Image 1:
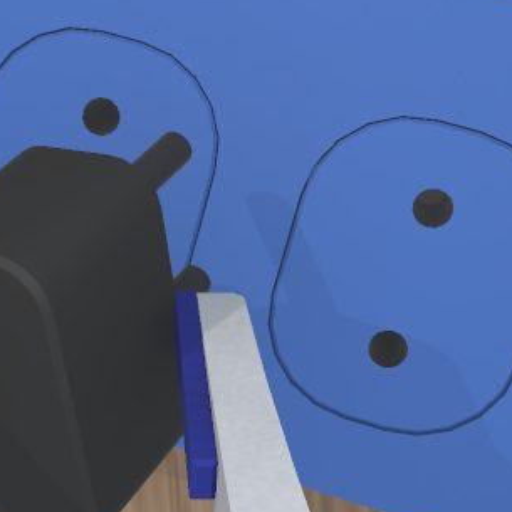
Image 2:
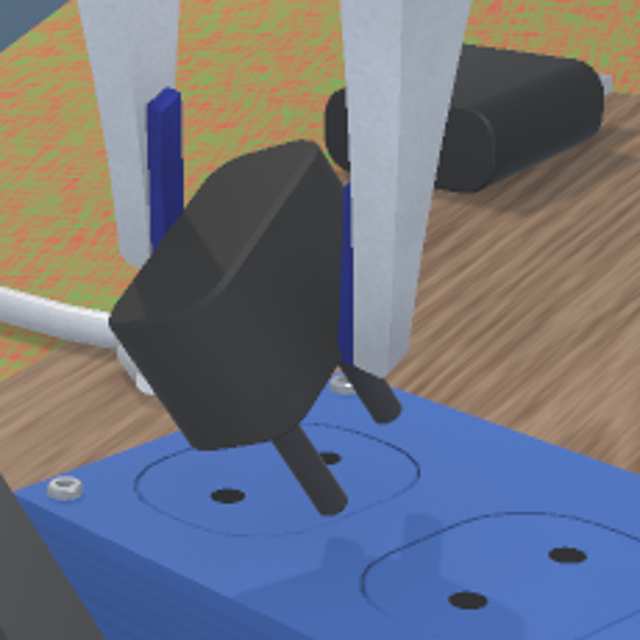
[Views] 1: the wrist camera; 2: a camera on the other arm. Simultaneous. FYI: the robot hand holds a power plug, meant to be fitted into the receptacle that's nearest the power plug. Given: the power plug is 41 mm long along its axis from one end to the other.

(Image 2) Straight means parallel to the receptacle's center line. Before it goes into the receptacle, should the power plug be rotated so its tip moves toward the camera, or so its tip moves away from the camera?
It should be rotated so its tip moves toward the camera.
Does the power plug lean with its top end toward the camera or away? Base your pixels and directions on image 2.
toward
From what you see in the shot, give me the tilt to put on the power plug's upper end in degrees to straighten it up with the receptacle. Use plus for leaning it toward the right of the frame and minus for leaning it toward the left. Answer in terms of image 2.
29°
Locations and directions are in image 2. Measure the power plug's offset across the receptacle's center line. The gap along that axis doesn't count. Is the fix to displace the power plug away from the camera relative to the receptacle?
Yes
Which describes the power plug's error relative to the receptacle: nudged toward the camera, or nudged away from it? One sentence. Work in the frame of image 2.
It's nudged toward the camera.
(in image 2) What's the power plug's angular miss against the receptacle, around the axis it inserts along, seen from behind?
15 degrees counterclockwise
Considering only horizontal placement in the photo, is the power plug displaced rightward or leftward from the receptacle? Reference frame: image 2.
It's displaced rightward.
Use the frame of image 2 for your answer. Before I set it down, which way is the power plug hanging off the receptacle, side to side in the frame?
Right
